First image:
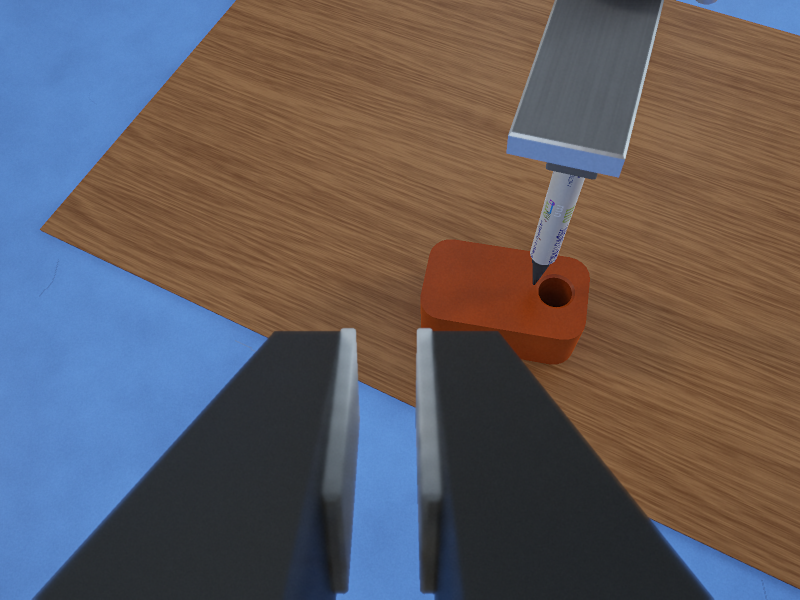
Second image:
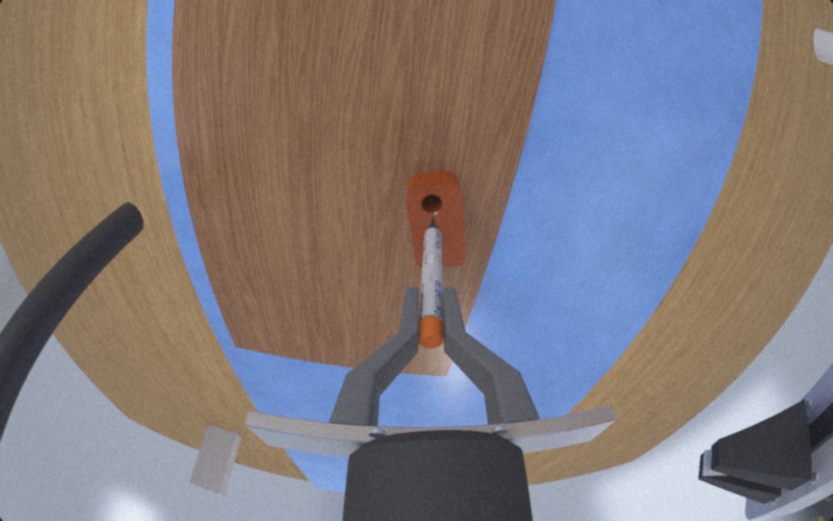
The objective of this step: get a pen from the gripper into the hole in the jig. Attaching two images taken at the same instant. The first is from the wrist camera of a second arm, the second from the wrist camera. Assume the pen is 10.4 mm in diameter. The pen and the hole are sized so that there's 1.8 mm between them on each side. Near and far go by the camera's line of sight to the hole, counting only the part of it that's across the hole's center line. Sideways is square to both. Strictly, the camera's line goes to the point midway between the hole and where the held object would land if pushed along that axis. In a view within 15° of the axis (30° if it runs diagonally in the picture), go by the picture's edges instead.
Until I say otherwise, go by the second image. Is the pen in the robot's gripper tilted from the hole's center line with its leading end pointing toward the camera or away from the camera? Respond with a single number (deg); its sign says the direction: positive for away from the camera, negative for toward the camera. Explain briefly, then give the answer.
Leading end at (433, 218)
50 mm back along its center line: (432, 259)
If it were straight, that would be at (436, 260)
The difference has a component of 1.3 px toward the camera
At about 1.47 px/mm, that's 1.3 / 1.47 = 0.9 mm
Its back end leans asin(0.9 / 50) = 1° that way, so its leading end points away from the camera
So: +1
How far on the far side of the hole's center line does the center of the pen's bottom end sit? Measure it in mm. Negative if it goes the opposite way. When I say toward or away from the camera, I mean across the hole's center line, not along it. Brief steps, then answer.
The second image: leading end at (433, 218), hole at (432, 204)
The first image: leading end at (534, 284), hole at (555, 291)
Let g be the gap along the axis, d the offset away from the second image's camera, and s the offset to the right in the second image
s ≈ -0.2 mm
In the second image it looks 9.5 mm out along the axis: 0.43 g + 0.9 d = 9.5
In the first image it looks -0.2 mm out along the axis: 0.49 g - 0.16 d - 0.86 s = -0.2
Solving: g = 2.3 mm, d = 9.4 mm
So: +9.4
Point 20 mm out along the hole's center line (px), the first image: (564, 267)
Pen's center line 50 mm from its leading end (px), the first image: (557, 211)
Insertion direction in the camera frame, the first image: [0.04, 0.45, 0.89]
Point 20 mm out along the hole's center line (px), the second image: (433, 218)
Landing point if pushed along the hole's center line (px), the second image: (432, 216)
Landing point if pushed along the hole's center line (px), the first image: (533, 286)
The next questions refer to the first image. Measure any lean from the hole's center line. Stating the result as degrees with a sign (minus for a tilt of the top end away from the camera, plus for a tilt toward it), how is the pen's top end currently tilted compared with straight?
-3°
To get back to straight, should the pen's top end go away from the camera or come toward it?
Toward
